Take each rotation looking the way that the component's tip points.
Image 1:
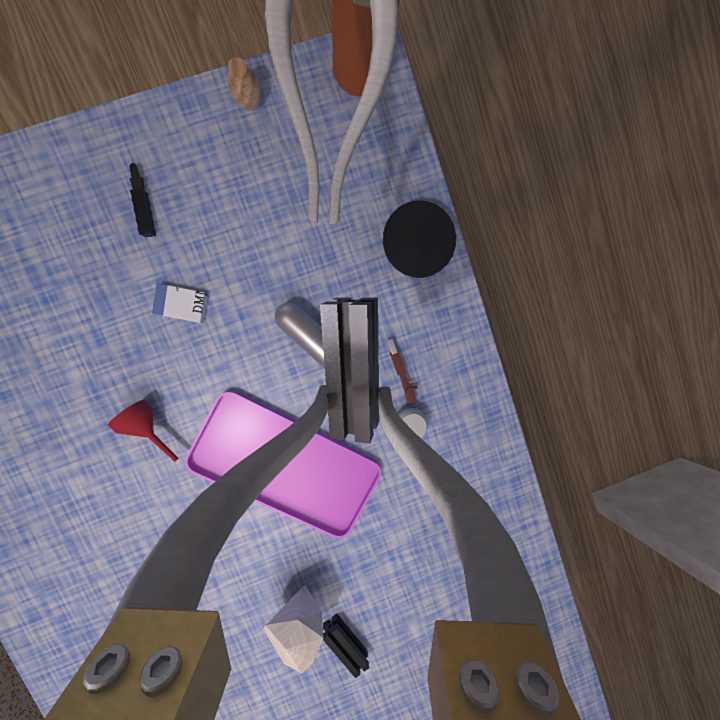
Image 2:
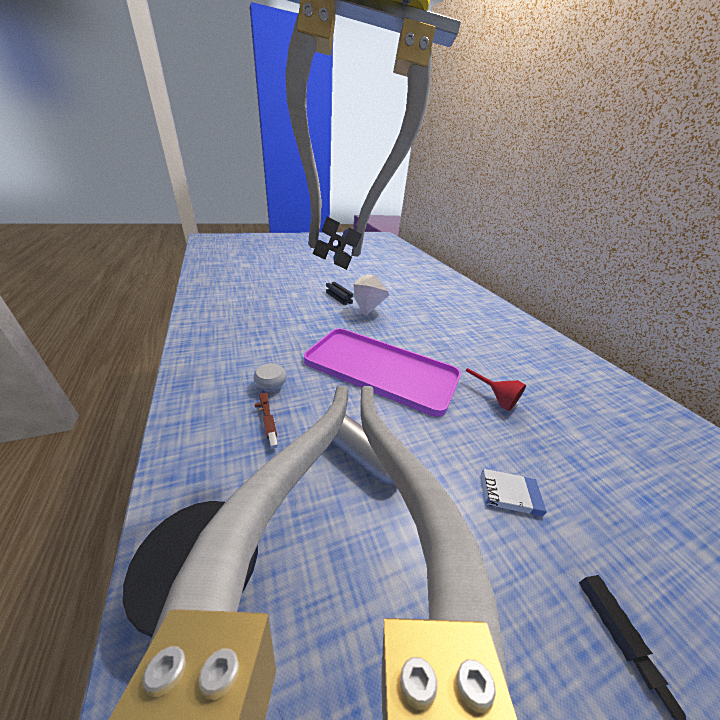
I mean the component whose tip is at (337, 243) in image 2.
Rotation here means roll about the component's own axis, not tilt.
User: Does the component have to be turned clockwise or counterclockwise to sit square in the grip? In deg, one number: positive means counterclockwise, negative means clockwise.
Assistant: -14
